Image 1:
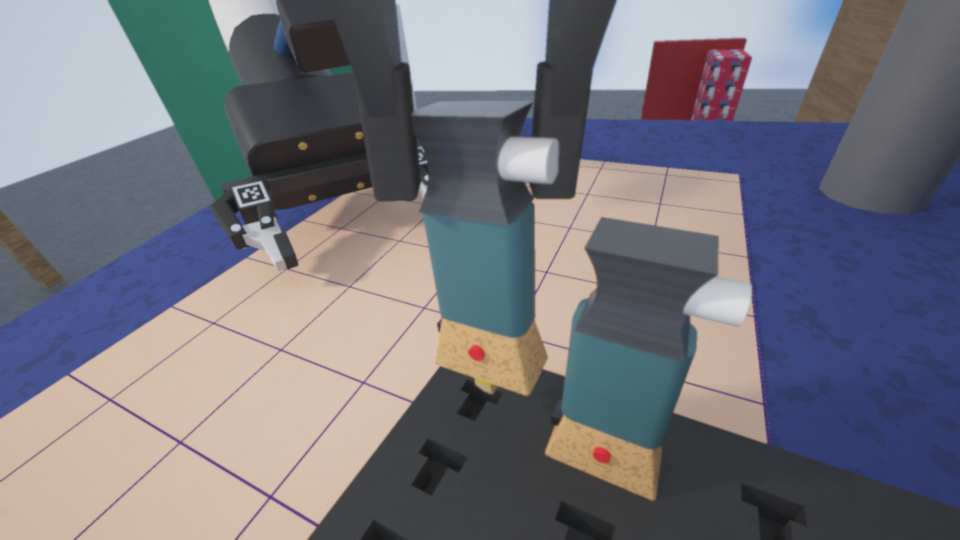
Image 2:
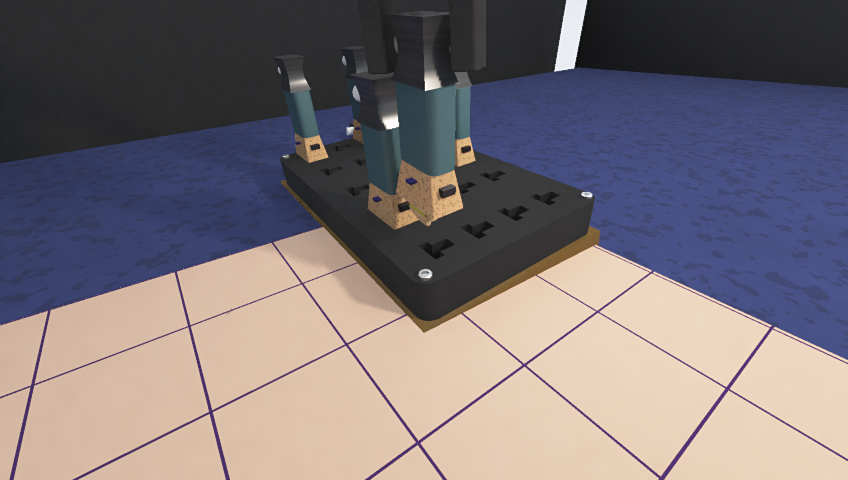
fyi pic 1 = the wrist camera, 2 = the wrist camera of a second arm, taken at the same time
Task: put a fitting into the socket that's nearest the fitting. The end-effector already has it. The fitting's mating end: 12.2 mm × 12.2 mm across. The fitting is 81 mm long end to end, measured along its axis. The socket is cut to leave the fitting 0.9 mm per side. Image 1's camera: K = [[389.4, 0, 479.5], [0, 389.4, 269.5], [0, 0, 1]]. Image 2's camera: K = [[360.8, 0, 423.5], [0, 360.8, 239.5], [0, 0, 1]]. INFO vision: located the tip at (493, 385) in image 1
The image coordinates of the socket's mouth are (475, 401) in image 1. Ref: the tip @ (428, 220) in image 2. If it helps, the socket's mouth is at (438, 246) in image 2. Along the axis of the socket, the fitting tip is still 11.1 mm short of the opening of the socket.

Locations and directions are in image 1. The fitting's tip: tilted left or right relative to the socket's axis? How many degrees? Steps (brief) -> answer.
Tip at (493, 385)
50 mm back along its center line: (480, 244)
If it were straight, that would be at (489, 246)
The difference has a component of 8.5 px left
At about 4.13 px/mm, that's 8.5 / 4.13 = 2.1 mm
Its tail end leans asin(2.1 / 50) = 2° that way, so its tip points right
Final answer: right, 2 degrees
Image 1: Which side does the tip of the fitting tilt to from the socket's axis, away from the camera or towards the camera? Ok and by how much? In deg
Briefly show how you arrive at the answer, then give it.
Tip at (493, 385)
50 mm back along its center line: (480, 244)
If it were straight, that would be at (489, 246)
The difference has a component of 2.4 px away from the camera
At about 2.07 px/mm, that's 2.4 / 2.07 = 1.2 mm
Its tail end leans asin(1.2 / 50) = 1° that way, so its tip points towards the camera
Final answer: towards, 1 degree
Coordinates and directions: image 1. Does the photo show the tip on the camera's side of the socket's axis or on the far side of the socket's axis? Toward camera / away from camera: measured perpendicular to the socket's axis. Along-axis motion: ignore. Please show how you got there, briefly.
Image 1: tip at (493, 385), socket at (475, 401)
Image 2: tip at (428, 220), socket at (438, 246)
Let g be the gap along the axis, d the offset away from image 1's camera, and s the offset to the right in image 1
s ≈ 6.0 mm
In image 1 it looks 4.1 mm out along the axis: 0.62 g + 0.79 d - 0.03 s = 4.1
In image 2 it looks 12.2 mm out along the axis: 0.82 g - 0.51 d + 0.25 s = 12.2
Solving: g = 11.0 mm, d = -3.2 mm
Final answer: camera's side
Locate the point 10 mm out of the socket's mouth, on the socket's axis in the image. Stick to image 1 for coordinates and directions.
(474, 380)
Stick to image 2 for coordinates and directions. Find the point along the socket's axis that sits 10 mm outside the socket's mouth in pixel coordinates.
(438, 228)
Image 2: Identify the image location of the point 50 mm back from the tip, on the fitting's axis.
(425, 110)
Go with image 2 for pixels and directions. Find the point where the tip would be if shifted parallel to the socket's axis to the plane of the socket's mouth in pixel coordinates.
(430, 240)
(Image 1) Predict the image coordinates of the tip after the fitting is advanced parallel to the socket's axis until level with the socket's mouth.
(494, 408)
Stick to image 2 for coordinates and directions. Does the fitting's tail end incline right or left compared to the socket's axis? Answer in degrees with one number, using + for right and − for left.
1
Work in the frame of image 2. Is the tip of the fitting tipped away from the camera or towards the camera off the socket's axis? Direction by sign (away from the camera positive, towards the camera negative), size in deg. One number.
2
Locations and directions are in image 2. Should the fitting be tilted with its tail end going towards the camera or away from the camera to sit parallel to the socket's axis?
away
